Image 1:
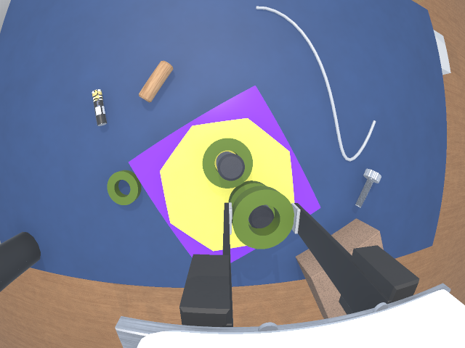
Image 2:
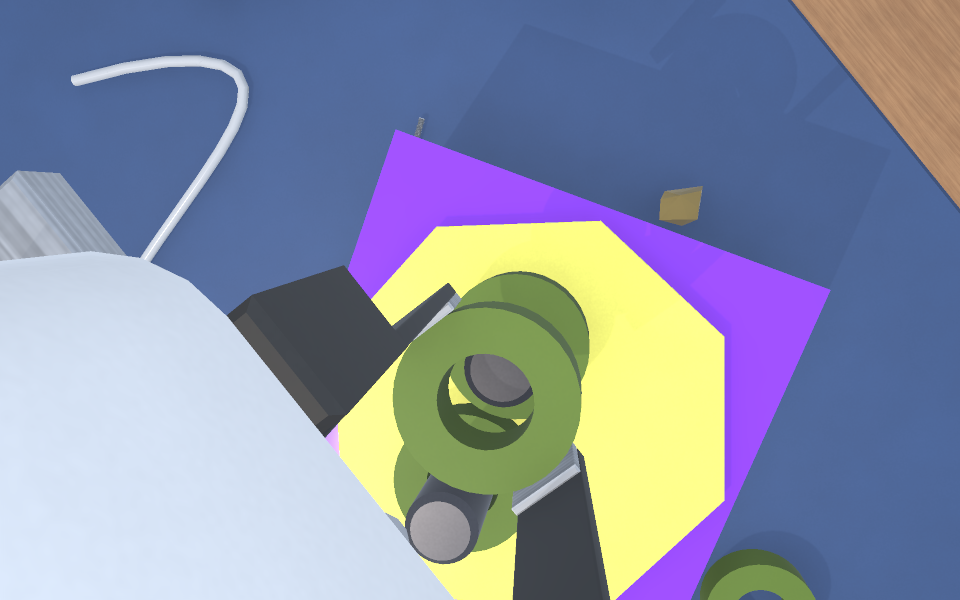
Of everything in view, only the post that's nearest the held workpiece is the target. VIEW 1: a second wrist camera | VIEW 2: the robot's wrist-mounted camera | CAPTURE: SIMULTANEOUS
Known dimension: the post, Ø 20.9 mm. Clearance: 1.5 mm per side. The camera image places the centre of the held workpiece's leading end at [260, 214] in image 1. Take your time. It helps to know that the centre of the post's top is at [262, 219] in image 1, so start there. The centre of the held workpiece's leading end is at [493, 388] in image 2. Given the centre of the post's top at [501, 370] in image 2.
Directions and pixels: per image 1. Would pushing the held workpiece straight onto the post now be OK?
Not yet. Shift the held workpiece 2 mm to the right and 5 mm toward the bottom of the picture. Then push it straight on.
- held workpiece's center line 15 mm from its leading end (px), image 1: [264, 220]
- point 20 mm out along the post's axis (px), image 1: [268, 228]
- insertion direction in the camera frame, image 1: [-0.09, -0.13, 0.99]
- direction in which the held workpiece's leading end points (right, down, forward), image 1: [-0.09, -0.13, 0.99]
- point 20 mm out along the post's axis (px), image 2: [491, 387]
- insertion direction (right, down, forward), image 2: [0.15, -0.10, 0.98]
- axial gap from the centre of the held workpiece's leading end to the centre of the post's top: 1 mm
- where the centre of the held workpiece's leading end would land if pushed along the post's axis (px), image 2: [493, 387]
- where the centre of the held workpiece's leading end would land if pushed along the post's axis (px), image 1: [259, 213]
